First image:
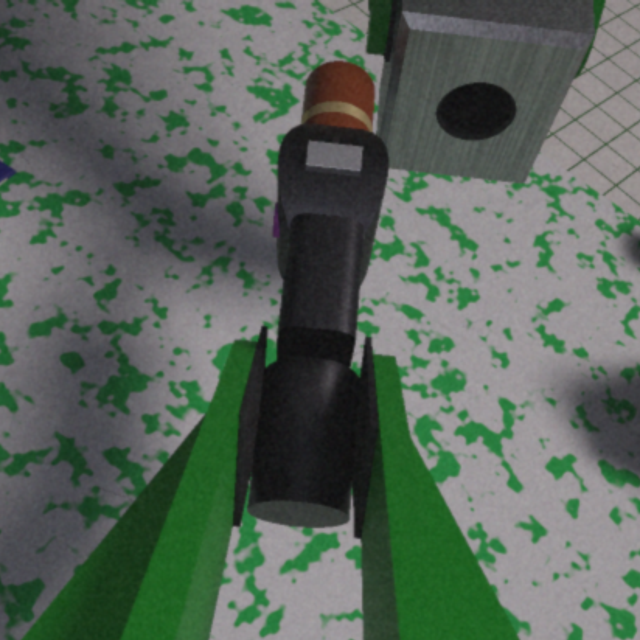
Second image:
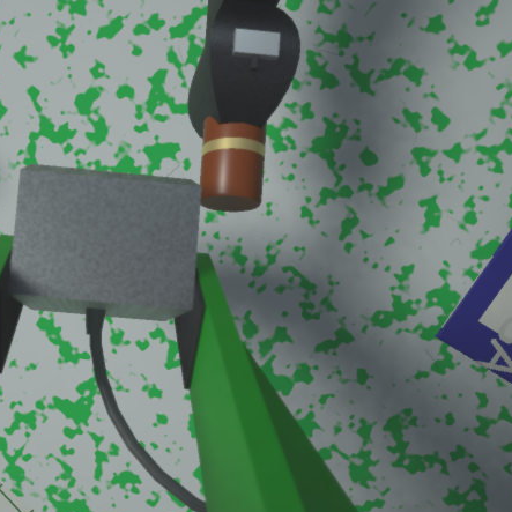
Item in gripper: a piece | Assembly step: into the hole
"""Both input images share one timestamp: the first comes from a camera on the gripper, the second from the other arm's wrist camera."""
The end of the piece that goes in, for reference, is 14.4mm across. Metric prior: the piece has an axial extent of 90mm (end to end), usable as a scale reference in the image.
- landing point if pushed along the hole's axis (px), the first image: [340, 86]
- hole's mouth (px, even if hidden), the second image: [105, 196]
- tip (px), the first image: [340, 87]
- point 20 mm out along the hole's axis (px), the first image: [474, 191]
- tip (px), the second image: [229, 204]
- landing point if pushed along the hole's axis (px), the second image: [229, 204]
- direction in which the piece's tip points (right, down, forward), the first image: [0.08, -0.93, 0.36]
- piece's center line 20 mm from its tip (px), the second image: [235, 120]
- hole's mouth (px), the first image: [475, 112]
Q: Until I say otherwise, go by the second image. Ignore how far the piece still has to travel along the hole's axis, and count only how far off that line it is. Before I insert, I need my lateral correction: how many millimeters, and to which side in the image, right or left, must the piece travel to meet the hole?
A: 28.9 mm, left
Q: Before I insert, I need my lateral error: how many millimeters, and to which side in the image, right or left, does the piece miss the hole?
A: 28.9 mm, right
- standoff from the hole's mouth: 0.2 mm
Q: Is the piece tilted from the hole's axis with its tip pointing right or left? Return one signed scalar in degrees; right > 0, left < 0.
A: 0.1
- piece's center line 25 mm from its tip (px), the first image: [330, 187]
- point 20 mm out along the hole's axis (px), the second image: [113, 113]
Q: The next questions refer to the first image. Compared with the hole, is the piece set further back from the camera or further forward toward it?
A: Further forward
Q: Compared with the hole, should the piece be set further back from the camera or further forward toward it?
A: Further back
